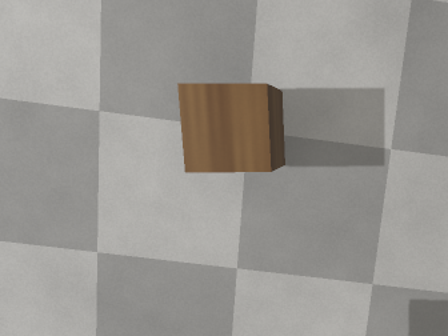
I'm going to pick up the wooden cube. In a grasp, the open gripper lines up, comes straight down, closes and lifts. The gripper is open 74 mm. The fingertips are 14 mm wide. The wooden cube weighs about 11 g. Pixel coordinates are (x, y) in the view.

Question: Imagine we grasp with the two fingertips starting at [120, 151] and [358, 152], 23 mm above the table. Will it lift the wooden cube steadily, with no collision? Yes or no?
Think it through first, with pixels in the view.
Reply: Way in: clear.
The fingers overlap it by 3 mm from their tips.
Width at the pads: 26 mm
Once gripped, the pads press on it head-on.
Weight: about 11 g
Center of mass: [237, 128], 8 mm horizontally from the middle of where it's gripped
The pads can hold that.
Answer: Yes
